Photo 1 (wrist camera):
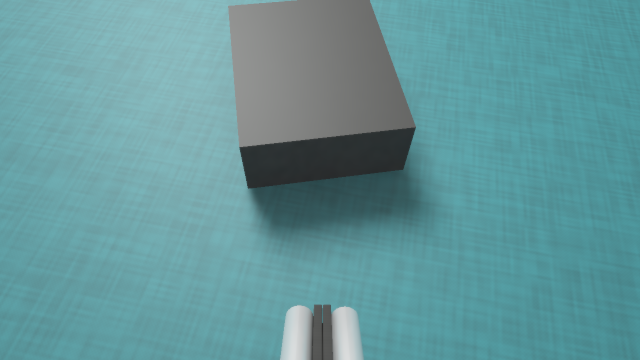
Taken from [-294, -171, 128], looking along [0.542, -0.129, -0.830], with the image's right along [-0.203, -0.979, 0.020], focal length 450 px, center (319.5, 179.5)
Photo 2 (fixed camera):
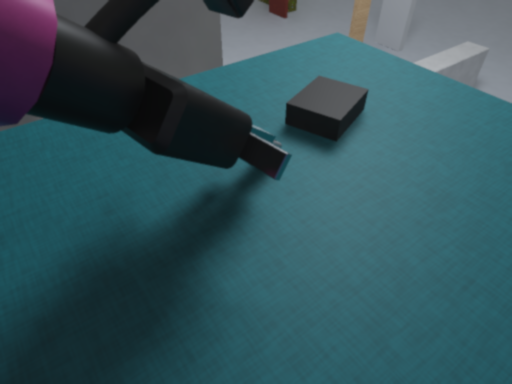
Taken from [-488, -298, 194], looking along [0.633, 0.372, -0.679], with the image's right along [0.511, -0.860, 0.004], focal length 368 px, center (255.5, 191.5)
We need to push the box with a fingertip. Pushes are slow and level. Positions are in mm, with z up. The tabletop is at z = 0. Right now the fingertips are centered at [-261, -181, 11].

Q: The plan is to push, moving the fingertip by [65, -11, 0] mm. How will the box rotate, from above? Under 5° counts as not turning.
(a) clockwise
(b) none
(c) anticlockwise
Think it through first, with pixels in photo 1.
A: The push goes from [321, 323] to [314, 128].
In photo 1, it goes mostly up.
The center of mass is at [312, 84].
The push's line passes through the center of mass.
Pushing up, through the center of mass, slides it with almost no turn.
Answer: b
